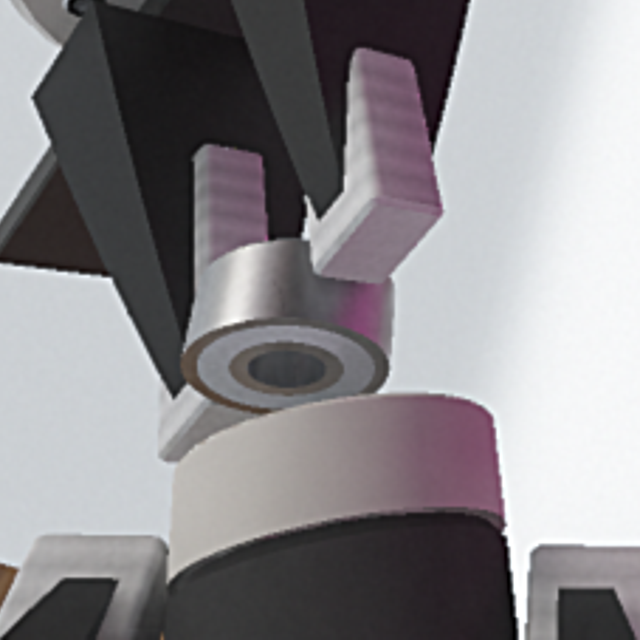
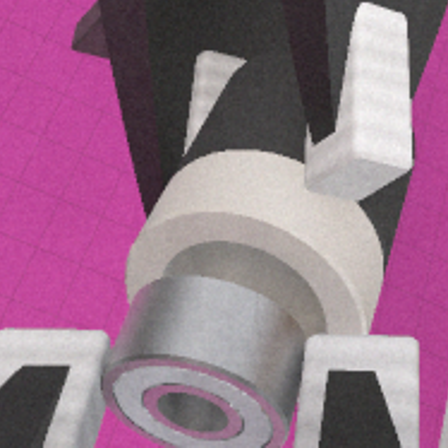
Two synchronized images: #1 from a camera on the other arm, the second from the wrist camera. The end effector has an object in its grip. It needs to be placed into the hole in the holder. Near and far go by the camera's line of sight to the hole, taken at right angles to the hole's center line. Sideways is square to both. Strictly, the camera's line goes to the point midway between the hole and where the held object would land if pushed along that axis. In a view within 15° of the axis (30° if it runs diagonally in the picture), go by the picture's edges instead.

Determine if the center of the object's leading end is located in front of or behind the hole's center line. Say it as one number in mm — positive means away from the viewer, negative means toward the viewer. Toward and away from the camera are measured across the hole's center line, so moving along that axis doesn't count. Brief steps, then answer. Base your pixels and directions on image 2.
Image 2: leading end at (219, 330), hole at (241, 311)
Image 1: leading end at (286, 369), hole at (339, 447)
Let g be the gap along the axis, d the offset away from image 2's camera, and s the offset to the right in image 2
s ≈ -1.3 mm
In image 2 it looks 2.2 mm out along the axis: 0.81 g + 0.59 d = 2.2
In image 1 it looks -4.3 mm across the axis (right is positive): 0.98 d - 0.22 s = -4.3
Solving: g = 6.1 mm, d = -4.7 mm
So: -4.7

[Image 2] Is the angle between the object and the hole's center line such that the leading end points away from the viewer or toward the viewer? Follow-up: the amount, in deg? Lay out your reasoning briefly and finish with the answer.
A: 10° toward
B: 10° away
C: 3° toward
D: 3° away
If it were straight, the object would be seen about 55° from end-on
It's seen about 65° from end-on
Its back end leans 65 - 55 = 10° away from the viewer, so its leading end points toward the viewer
So: A

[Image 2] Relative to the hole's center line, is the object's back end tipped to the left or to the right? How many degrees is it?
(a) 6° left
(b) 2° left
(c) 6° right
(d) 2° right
c
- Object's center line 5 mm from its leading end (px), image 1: (295, 314)
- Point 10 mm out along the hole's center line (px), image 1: (335, 327)
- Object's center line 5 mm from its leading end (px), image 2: (201, 386)
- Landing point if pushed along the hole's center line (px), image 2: (242, 276)
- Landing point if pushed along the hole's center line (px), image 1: (287, 447)
